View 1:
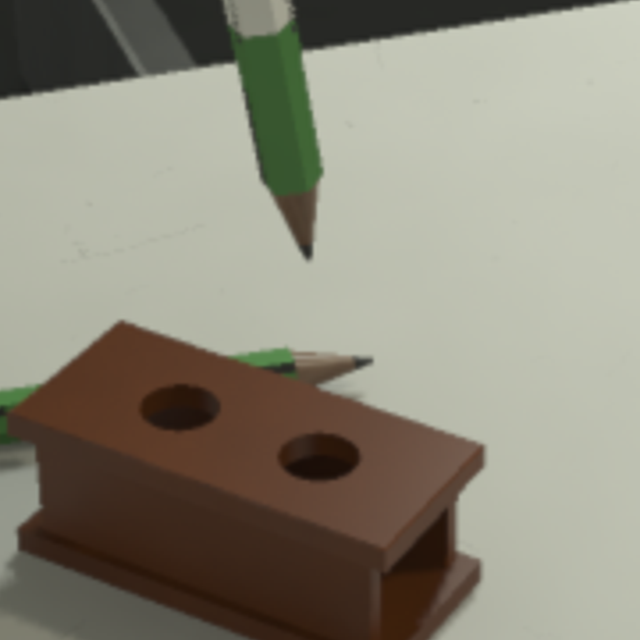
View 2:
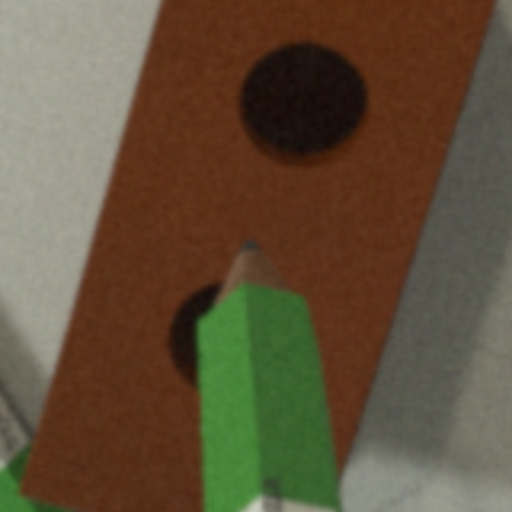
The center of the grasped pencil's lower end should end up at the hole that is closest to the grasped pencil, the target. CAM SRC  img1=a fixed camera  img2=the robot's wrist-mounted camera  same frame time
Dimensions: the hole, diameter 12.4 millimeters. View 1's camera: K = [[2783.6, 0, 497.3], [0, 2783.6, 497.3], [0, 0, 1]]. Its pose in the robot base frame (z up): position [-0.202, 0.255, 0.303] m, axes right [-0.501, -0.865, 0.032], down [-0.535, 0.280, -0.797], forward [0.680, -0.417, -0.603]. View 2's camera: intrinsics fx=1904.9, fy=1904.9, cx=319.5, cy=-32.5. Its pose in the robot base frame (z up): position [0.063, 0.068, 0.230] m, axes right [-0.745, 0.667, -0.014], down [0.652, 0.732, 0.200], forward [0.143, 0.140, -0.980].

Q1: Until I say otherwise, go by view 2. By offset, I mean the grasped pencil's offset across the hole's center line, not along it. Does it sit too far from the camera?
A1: Yes.
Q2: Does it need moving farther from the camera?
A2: No.
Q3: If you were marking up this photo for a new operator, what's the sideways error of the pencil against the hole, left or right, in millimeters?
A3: Left, 3.3 mm
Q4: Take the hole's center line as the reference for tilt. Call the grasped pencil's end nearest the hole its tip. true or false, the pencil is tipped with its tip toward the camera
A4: true
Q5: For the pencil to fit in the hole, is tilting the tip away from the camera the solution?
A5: Yes
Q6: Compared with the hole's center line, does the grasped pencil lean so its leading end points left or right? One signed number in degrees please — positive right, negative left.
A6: -6
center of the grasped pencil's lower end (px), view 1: (308, 260)
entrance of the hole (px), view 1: (319, 456)
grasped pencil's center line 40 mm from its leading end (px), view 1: (261, 20)
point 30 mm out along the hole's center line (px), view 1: (317, 288)
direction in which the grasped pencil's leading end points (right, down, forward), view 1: [0.11, 0.75, 0.65]
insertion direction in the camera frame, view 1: [-0.03, 0.80, 0.60]
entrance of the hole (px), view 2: (303, 105)
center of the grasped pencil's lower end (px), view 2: (250, 244)
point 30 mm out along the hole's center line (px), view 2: (295, 207)
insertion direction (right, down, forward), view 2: [0.01, -0.20, 0.98]
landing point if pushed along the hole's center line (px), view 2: (266, 128)
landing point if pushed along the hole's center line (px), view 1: (310, 441)
